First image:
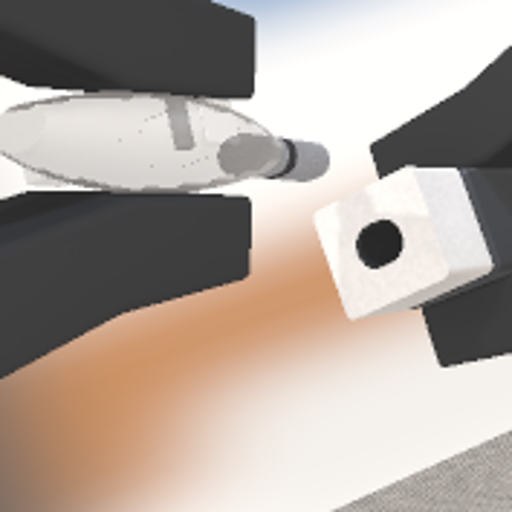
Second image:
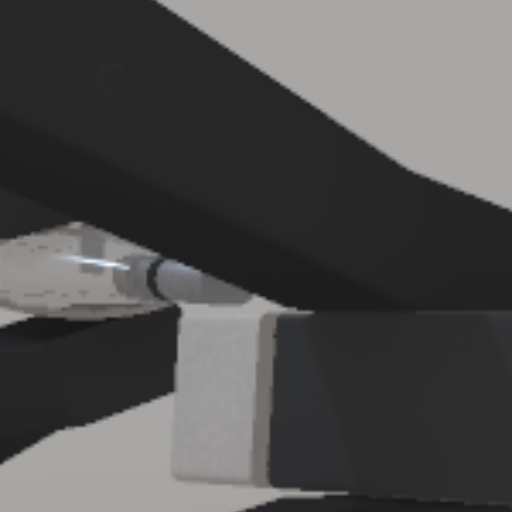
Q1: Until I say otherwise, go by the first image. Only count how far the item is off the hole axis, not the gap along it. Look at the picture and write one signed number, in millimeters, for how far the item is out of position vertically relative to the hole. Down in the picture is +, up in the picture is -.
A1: -9.7 mm

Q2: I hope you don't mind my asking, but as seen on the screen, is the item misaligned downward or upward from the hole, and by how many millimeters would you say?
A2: Upward, 9.7 mm

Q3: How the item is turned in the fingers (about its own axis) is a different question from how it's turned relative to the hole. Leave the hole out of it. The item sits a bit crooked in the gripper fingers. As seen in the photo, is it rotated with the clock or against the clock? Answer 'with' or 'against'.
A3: against

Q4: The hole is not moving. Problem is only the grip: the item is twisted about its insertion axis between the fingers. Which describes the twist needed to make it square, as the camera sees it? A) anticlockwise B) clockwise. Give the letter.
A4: B

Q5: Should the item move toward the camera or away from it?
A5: toward

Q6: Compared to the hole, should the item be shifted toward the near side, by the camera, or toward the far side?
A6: Toward the near side, 4.3 mm.

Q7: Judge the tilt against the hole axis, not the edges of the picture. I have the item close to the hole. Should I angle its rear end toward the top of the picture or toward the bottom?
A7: Bottom
